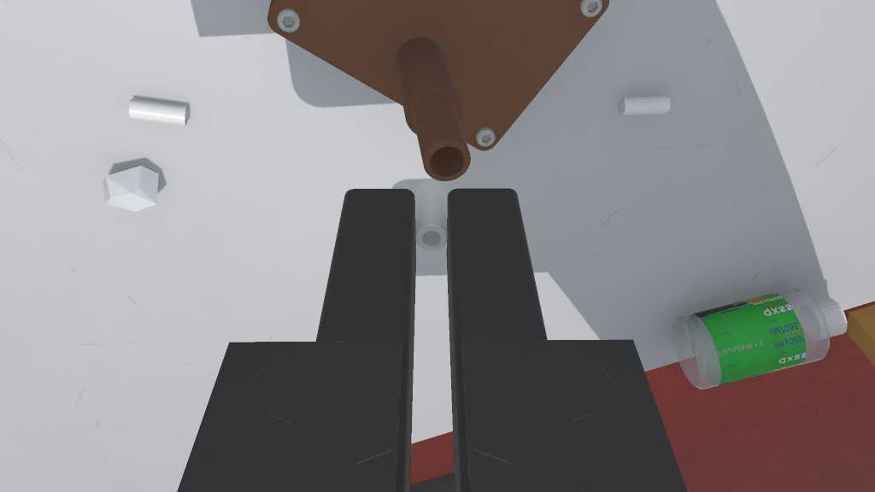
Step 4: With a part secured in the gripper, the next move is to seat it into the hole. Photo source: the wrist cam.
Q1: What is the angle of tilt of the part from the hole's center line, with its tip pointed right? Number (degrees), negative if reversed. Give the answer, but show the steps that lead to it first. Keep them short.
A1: Tip at [431, 192]
10 mm back along its center line: [431, 219]
If it were straight, that would be at [437, 220]
The difference has a component of 5.6 px left
At about 5.02 px/mm, that's 5.6 / 5.02 = 1.1 mm
Its tail end leans asin(1.1 / 10) = 6° that way, so its tip points right
=> 6
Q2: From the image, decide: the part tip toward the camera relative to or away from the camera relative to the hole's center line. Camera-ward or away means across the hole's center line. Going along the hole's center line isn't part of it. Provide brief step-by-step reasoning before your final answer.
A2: Tip at [431, 192], hole at [447, 161]
Gap along the axis ≈ 15.0 mm
Pushed straight in, it lands at [423, 155]
Its miss has a component of 12.2 px toward the camera
Scale that way ≈ 3.69 px/mm
Offset = 12.2 / 3.69 = 3.3 mm
=> Toward
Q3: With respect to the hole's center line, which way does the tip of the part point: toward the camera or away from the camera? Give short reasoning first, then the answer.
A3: If it were straight, the part would be seen about 35° from end-on
It's seen about 32° from end-on
Its tail end leans 35 - 32 = 3° toward the camera, so its tip points away from the camera
=> Away
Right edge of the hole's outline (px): [464, 157]
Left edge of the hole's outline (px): [430, 166]
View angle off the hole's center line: 33 degrees
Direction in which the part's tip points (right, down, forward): [-0.01, -0.60, 0.80]
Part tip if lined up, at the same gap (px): [457, 198]
